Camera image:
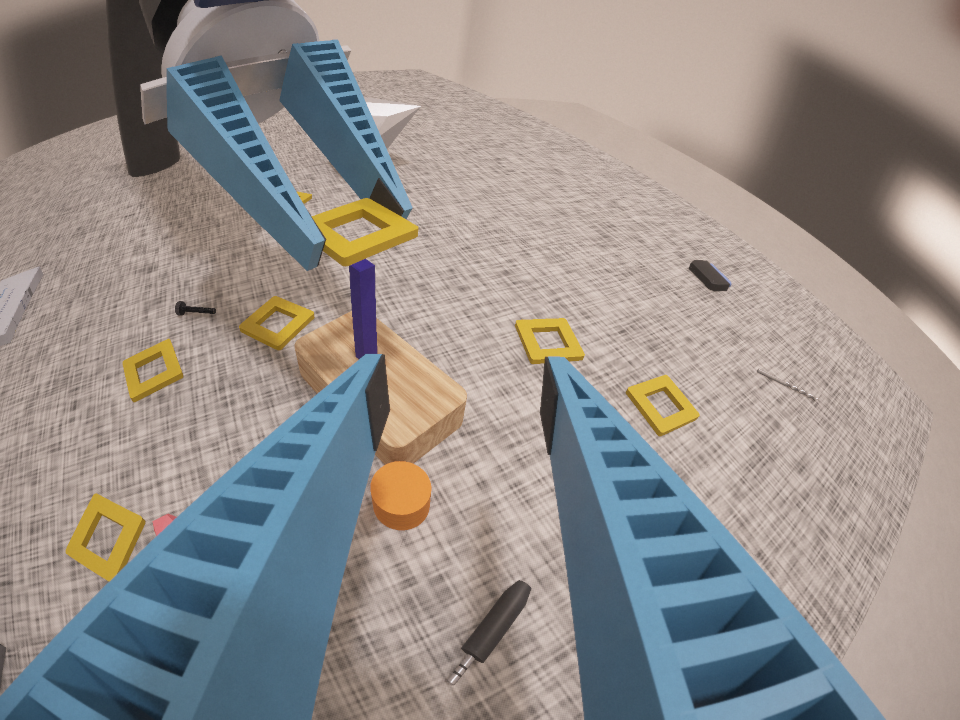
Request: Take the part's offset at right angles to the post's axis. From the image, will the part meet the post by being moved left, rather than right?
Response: No
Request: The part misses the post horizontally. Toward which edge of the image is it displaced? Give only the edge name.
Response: left
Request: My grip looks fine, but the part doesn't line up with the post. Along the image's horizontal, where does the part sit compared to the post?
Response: To the left of it.
